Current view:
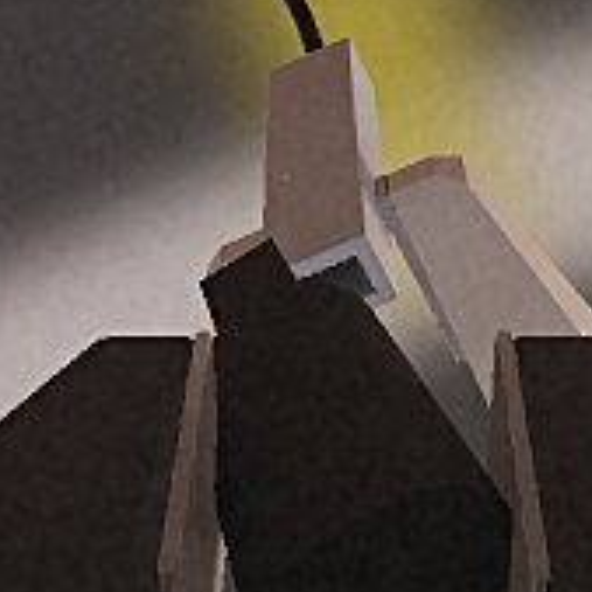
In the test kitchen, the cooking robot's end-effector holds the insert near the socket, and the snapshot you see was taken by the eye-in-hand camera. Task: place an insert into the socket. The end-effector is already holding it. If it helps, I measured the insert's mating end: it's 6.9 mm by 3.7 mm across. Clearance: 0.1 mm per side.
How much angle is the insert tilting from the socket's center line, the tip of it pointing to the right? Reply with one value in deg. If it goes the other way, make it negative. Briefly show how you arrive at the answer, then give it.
Tip at [245, 276]
30 mm back along its center line: [322, 446]
If it were straight, that would be at [235, 505]
The difference has a component of 87.8 px to the right
At about 15.49 px/mm, that's 87.8 / 15.49 = 5.7 mm
Its rear end leans asin(5.7 / 30) = 11° that way, so its tip points to the left
So: -11

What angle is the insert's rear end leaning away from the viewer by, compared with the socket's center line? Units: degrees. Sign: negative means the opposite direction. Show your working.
Tip at [245, 276]
30 mm back along its center line: [322, 446]
If it were straight, that would be at [235, 505]
The difference has a component of 50.8 px toward the viewer
At about 12.34 px/mm, that's 50.8 / 12.34 = 4.1 mm
Its rear end leans asin(4.1 / 30) = 8° that way, so its tip points away from the viewer
So: -8

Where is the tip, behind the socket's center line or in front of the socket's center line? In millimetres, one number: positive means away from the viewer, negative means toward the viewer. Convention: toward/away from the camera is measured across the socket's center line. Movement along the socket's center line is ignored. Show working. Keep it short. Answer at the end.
Tip at [245, 276], socket at [329, 289]
Gap along the axis ≈ 10.5 mm
Pushed straight in, it lands at [248, 216]
Its miss has a component of 72.4 px toward the viewer
Scale that way ≈ 9.9 px/mm
Offset = 72.4 / 9.9 = 7.3 mm
So: -7.3

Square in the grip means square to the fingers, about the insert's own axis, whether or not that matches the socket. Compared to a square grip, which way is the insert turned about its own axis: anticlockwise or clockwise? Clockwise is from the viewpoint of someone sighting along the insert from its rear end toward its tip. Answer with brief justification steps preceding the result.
Across its tip, its midline runs from [209, 298] to [282, 254]
Square in the fingers, that would run from [203, 280] to [287, 272]
So it's rolled about 28° anticlockwise
So: anticlockwise
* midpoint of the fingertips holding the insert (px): [353, 445]
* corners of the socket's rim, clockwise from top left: [284, 287], [356, 256], [375, 291], [303, 321]
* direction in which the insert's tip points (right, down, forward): [-0.23, -0.51, 0.83]
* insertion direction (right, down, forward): [-0.03, -0.63, 0.77]
